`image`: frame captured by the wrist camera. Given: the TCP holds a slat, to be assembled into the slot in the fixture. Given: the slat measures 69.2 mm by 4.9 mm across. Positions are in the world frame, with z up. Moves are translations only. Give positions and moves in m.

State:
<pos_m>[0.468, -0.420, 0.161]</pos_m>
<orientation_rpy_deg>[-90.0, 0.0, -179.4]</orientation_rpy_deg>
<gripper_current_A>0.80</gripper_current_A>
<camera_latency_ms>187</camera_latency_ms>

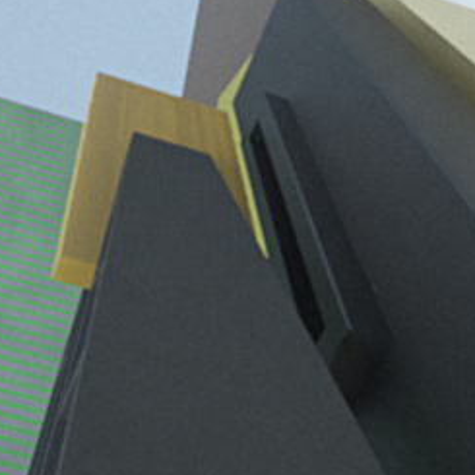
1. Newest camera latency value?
187 ms
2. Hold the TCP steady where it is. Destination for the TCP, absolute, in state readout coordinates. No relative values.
[0.468, -0.420, 0.161]
